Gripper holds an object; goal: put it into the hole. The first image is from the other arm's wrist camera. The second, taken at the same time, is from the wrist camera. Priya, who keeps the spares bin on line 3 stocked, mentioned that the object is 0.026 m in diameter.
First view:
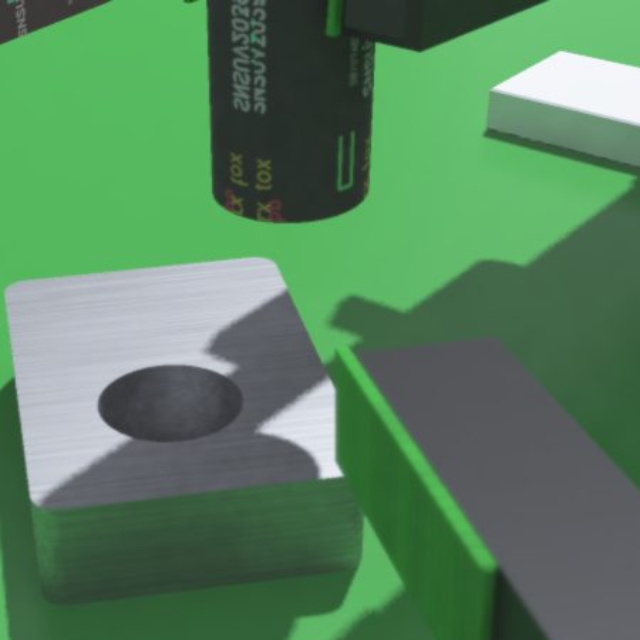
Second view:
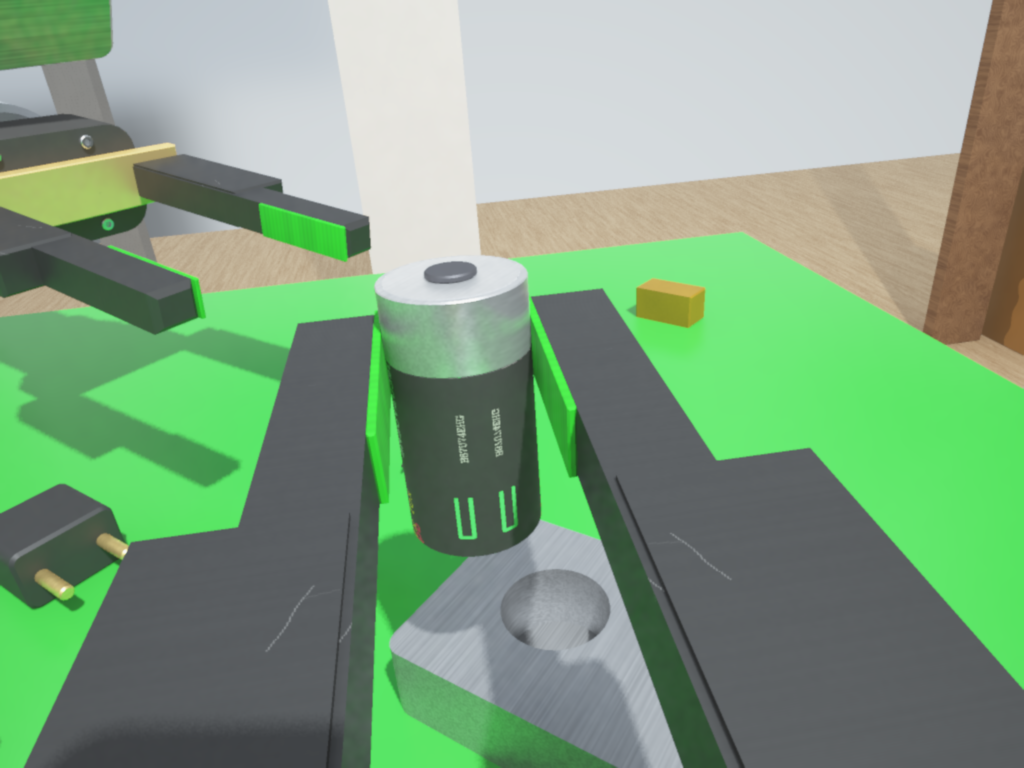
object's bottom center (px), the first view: (290, 190)
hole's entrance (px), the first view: (170, 401)
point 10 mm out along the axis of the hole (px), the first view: (168, 354)
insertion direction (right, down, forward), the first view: [0.04, 0.79, 0.61]
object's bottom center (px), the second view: (477, 515)
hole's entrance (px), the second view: (555, 606)
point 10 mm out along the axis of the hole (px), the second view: (553, 575)
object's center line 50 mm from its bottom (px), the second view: (450, 275)
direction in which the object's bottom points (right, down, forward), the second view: [0.07, 0.89, 0.44]
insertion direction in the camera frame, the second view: [0.07, 0.89, 0.45]
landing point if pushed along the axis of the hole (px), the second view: (493, 660)
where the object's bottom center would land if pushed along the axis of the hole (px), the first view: (286, 400)
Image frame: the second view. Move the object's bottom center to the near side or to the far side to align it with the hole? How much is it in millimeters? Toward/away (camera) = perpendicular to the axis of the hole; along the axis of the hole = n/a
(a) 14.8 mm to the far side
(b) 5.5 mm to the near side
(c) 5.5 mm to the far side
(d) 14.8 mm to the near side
a
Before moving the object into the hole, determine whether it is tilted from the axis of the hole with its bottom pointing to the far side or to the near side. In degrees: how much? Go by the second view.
near side, 1 degree
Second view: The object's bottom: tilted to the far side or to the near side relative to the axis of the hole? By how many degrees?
near side, 1 degree
